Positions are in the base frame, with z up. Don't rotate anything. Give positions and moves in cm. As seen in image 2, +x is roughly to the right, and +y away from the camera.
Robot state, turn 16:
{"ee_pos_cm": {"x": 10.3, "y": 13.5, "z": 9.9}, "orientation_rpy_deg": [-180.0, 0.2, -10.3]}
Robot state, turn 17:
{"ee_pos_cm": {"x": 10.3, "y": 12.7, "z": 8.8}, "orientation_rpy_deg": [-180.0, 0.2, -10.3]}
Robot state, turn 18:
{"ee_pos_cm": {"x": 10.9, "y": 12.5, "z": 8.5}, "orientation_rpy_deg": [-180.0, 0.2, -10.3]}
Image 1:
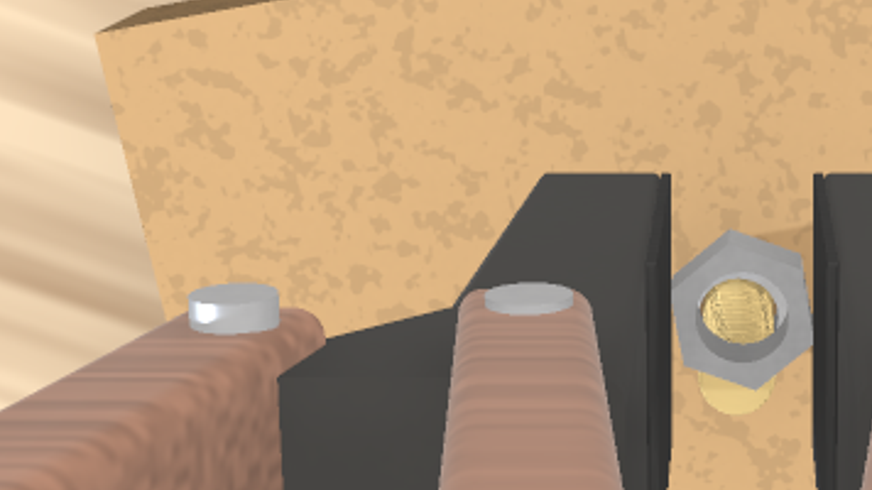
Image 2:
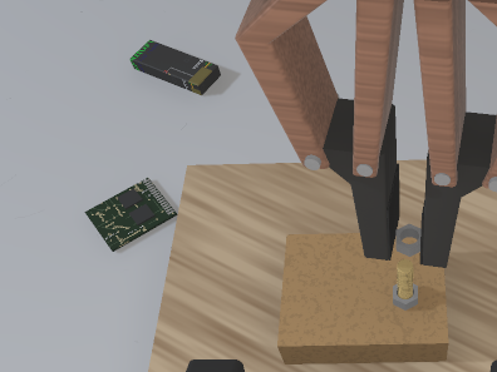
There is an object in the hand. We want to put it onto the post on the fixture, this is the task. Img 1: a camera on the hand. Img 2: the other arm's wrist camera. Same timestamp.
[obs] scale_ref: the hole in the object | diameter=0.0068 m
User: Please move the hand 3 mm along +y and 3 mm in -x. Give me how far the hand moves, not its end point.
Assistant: {"x": -0.3, "y": 0.3, "z": 0.0}

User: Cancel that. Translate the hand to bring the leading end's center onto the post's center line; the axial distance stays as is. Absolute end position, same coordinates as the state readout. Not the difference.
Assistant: {"x": 10.7, "y": 11.8, "z": 8.5}
